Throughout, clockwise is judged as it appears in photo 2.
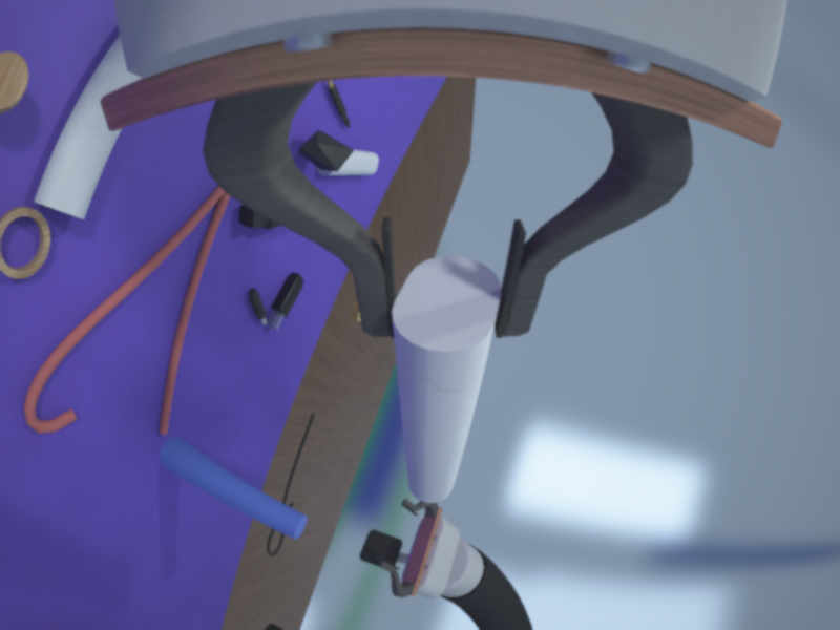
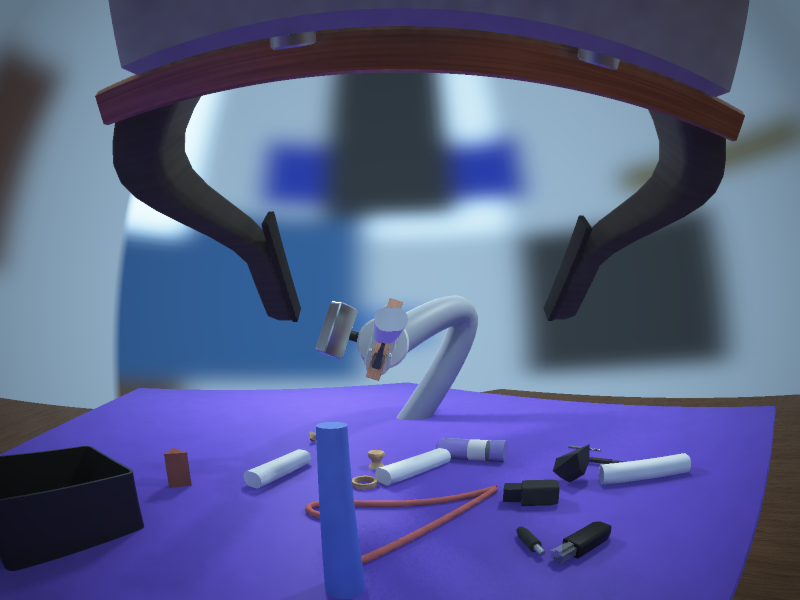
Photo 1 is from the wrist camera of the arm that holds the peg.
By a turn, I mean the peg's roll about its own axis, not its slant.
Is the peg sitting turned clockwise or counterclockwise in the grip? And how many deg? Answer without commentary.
counterclockwise, 18 degrees

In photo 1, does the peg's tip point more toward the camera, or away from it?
away

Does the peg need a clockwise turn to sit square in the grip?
yes
